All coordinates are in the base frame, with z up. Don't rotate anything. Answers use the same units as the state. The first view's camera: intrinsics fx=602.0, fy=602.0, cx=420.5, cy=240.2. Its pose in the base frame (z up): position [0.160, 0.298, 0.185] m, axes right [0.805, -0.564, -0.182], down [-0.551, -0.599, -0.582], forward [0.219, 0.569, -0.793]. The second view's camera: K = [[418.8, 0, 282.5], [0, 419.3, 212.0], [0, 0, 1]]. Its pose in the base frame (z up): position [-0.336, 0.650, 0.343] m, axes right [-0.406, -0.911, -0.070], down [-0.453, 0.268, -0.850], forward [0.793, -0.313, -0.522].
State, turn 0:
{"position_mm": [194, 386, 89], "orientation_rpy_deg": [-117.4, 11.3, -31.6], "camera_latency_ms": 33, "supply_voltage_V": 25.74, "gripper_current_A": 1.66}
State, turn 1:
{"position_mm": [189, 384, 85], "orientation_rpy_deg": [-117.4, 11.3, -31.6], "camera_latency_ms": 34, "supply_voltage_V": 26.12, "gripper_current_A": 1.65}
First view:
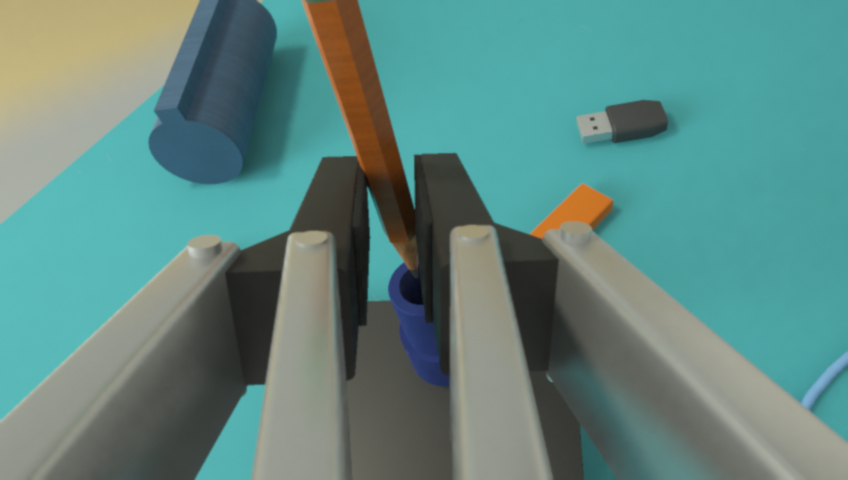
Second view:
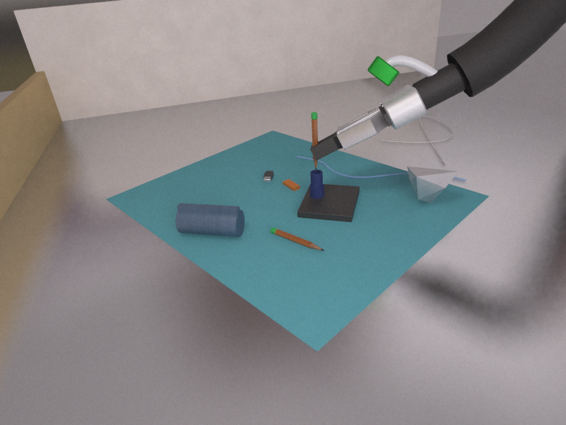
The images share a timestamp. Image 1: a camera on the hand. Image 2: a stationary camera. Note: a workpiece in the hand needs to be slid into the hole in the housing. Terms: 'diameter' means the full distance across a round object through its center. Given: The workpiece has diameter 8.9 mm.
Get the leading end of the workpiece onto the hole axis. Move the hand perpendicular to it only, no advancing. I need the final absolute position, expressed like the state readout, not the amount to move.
[190, 383, 85]
